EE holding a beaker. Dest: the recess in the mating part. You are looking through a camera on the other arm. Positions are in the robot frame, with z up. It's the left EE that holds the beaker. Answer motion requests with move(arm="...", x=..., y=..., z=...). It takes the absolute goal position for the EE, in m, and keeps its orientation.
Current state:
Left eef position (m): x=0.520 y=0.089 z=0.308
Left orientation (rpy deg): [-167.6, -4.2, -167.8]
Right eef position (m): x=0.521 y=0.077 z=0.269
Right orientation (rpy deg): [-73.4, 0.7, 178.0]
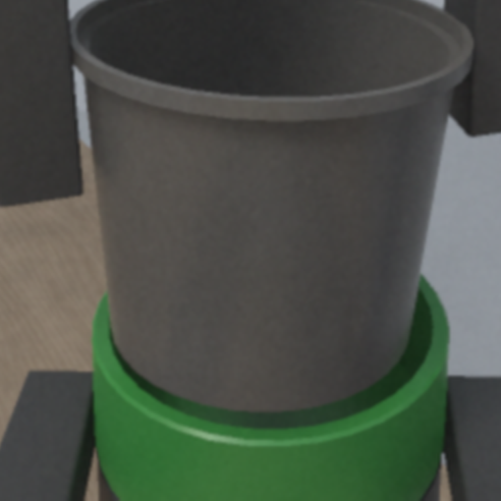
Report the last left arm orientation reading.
[-167.6, -4.2, -167.8]
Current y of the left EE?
0.089 m
